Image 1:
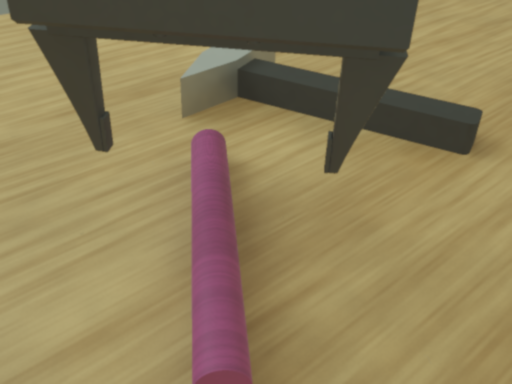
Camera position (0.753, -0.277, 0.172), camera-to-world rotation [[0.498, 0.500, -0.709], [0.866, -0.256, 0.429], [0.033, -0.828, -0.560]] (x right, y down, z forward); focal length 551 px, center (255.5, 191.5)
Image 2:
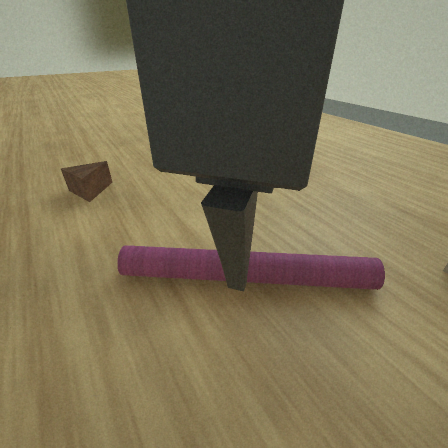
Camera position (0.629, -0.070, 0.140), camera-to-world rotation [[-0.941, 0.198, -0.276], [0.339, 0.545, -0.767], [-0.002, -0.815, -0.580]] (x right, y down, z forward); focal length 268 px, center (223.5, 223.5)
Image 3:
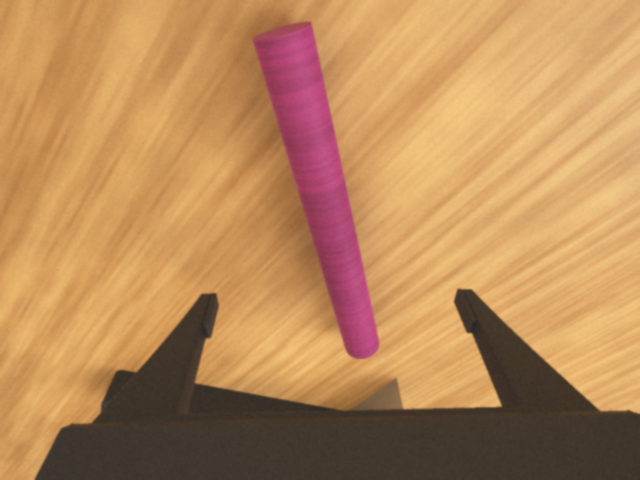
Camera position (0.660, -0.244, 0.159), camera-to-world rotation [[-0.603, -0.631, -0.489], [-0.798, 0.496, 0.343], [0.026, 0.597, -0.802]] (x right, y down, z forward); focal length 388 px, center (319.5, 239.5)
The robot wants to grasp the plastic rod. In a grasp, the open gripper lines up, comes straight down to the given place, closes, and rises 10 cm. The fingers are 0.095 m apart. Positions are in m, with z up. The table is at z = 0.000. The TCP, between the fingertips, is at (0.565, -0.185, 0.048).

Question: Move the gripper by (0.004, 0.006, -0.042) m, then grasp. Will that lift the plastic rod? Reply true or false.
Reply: true

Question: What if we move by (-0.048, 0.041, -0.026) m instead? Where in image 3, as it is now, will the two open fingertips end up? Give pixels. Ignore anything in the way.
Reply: (238, 346) and (410, 343)

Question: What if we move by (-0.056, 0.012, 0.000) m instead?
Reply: (286, 375) and (482, 370)

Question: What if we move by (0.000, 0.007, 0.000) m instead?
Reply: (206, 306) and (439, 302)

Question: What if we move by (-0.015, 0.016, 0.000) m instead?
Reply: (218, 334) and (437, 330)

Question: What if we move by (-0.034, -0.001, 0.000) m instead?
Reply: (275, 340) and (490, 335)

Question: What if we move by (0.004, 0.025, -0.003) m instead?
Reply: (171, 313) and (395, 309)

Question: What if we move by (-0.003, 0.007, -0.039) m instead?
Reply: (227, 251) and (421, 248)
